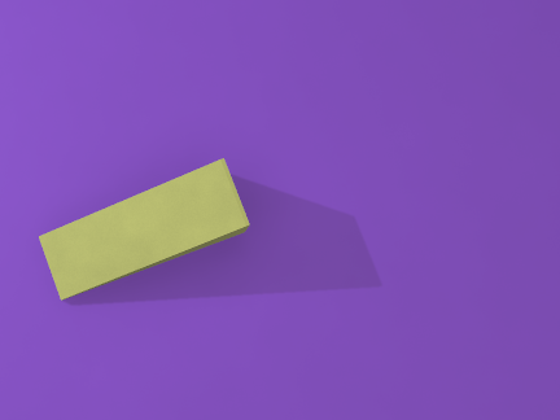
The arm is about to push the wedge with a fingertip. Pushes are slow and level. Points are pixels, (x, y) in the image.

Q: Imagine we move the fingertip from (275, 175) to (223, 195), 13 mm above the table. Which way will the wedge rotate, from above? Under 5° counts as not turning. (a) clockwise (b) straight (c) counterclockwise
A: b
